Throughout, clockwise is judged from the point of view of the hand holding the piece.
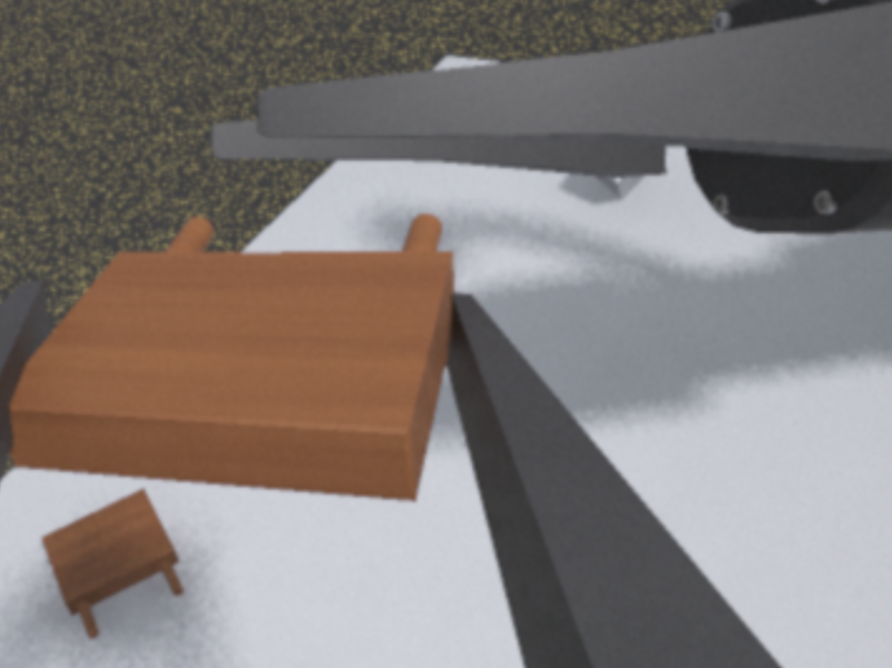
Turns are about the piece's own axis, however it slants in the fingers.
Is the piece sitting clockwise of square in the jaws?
No

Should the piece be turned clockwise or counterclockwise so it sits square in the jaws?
Clockwise
